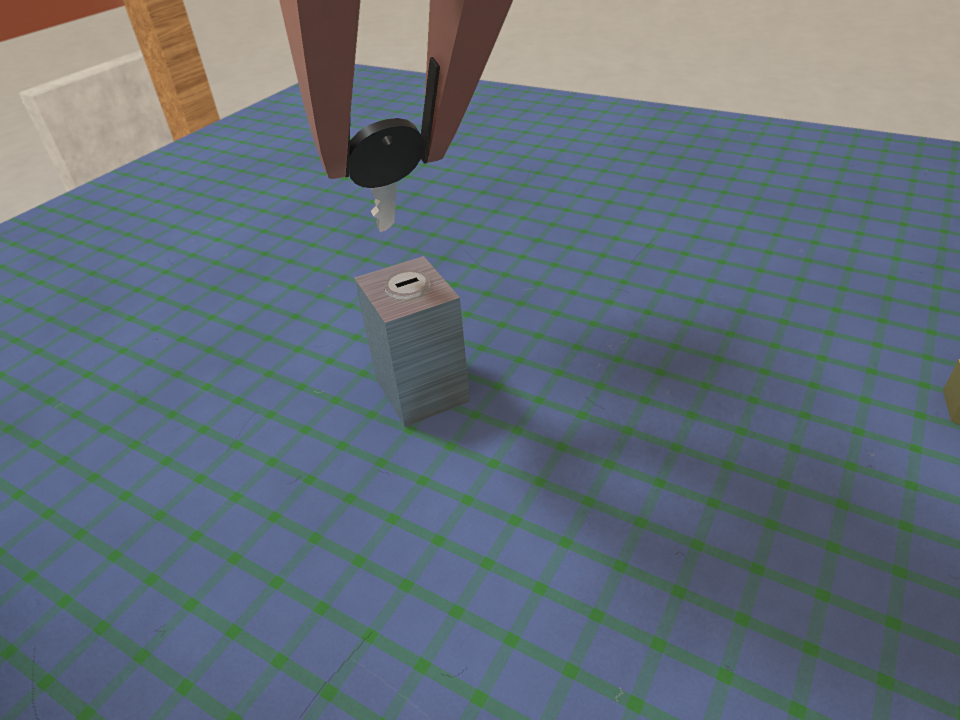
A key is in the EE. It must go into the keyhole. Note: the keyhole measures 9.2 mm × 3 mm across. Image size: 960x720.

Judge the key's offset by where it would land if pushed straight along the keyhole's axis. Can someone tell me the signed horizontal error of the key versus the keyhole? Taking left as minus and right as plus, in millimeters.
-6.0 mm
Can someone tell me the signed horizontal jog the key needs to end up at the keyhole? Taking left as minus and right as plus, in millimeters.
+6.0 mm
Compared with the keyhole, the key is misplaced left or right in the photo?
Left
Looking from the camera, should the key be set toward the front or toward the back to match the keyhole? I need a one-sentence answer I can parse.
It should be set toward the front.
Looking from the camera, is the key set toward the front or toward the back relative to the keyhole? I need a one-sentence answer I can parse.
It is set toward the back.
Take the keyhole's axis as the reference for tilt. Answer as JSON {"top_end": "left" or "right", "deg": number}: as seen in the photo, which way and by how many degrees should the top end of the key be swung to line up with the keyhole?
{"top_end": "left", "deg": 7}
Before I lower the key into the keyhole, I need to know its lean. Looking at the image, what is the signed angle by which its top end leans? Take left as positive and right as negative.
-7°
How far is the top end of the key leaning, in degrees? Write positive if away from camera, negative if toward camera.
-25°
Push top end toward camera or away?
away
